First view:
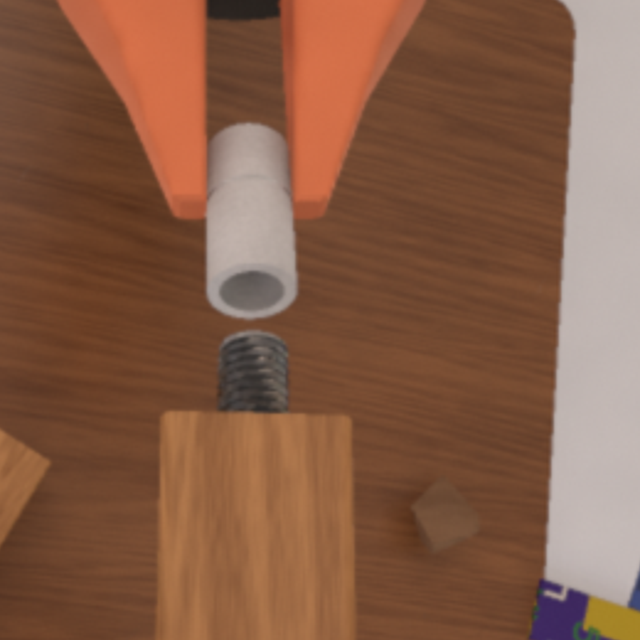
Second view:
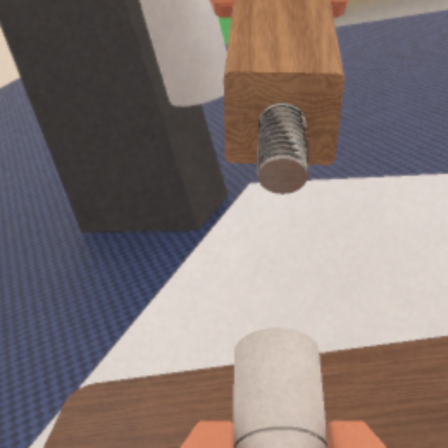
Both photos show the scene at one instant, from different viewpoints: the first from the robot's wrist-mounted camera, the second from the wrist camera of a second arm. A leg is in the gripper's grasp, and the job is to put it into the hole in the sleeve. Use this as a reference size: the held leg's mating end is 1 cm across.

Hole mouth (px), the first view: (251, 291)
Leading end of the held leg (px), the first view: (253, 349)
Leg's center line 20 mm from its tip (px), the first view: (252, 476)
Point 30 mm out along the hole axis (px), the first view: (257, 447)
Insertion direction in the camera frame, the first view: [-0.02, -0.90, 0.44]
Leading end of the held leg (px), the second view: (282, 176)
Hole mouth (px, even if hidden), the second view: (276, 352)
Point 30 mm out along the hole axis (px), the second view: (271, 229)
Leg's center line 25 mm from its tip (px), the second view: (281, 98)
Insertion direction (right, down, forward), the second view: [0.00, 0.67, -0.74]
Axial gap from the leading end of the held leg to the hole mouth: 25.0 mm
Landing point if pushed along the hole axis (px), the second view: (289, 282)
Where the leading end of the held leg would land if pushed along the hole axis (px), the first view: (248, 210)
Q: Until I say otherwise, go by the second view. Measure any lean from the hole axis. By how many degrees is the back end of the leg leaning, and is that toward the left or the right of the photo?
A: 1.8°, toward the right.
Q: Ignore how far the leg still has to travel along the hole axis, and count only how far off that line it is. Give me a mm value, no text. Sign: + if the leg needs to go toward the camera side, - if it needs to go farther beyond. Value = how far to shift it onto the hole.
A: -19.8
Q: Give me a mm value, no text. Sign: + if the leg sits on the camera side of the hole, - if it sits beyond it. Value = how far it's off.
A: 19.8
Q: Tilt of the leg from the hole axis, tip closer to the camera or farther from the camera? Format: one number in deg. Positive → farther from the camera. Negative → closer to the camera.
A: -0.8
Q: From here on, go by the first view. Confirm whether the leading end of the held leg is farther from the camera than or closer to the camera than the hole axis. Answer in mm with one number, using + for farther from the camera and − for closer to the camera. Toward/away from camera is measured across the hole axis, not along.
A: -20.0
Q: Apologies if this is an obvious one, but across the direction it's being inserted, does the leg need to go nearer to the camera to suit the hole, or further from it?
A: further
